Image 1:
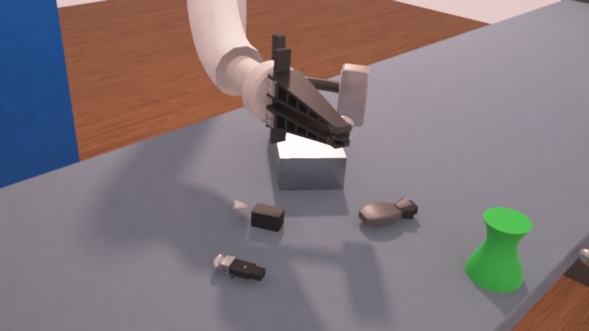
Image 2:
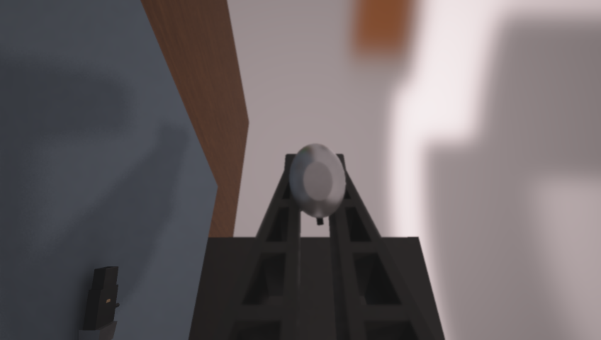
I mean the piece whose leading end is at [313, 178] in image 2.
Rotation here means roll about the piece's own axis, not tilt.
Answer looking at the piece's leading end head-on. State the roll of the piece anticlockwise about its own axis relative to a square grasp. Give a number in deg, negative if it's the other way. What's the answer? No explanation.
-6.9
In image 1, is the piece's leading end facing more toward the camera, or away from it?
Toward
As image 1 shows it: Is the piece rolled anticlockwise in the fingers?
No
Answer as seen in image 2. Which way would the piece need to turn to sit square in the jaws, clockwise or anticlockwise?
Clockwise
